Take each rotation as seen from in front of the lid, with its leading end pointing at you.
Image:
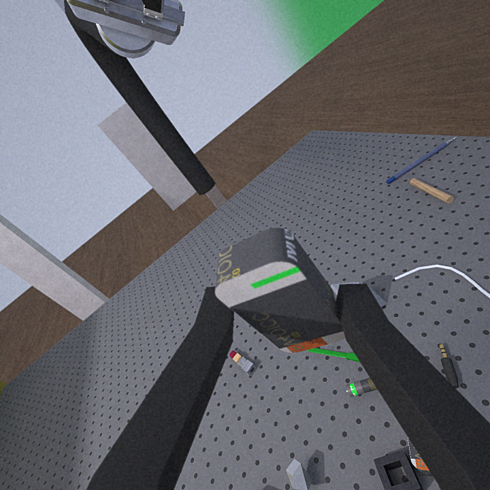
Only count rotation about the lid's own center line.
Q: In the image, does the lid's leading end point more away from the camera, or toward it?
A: Away
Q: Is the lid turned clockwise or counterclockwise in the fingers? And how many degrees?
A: Clockwise, 30°
